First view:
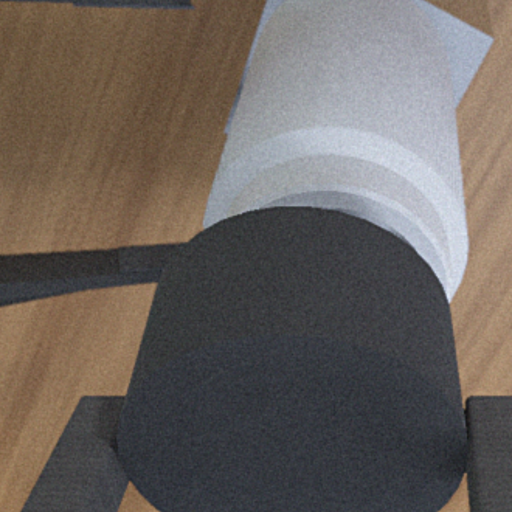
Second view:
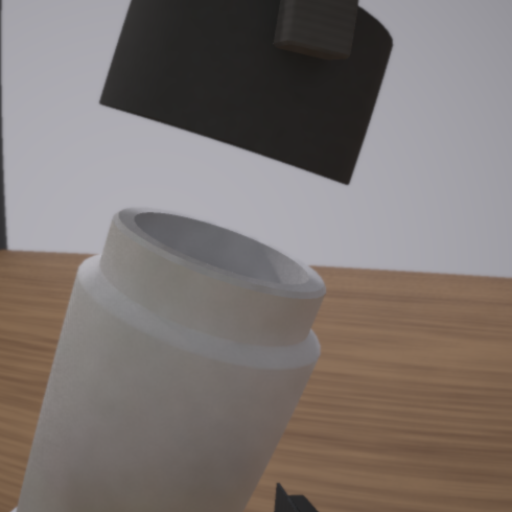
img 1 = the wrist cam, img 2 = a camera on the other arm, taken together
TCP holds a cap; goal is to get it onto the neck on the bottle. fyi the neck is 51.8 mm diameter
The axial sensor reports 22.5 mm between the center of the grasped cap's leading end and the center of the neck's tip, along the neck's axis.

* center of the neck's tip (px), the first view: [332, 293]
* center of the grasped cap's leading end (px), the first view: [305, 335]
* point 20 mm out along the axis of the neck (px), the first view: [326, 356]
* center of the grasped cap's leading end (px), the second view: [224, 142]
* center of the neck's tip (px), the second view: [222, 245]
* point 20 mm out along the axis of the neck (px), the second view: [251, 162]
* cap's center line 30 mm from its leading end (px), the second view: [265, 13]
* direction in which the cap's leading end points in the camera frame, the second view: [-0.29, 0.92, 0.26]
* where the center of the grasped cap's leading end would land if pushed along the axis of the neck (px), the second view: [192, 239]
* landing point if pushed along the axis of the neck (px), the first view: [314, 263]
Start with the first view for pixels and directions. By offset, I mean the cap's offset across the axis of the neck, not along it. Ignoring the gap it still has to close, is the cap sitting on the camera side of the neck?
Yes
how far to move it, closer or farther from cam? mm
farther, 7 mm
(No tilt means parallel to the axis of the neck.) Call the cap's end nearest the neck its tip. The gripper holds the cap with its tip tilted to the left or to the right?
The tip is tilted to the left.
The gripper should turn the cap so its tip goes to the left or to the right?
So the tip goes to the right.
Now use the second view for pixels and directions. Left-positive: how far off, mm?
7 mm
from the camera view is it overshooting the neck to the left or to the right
to the left
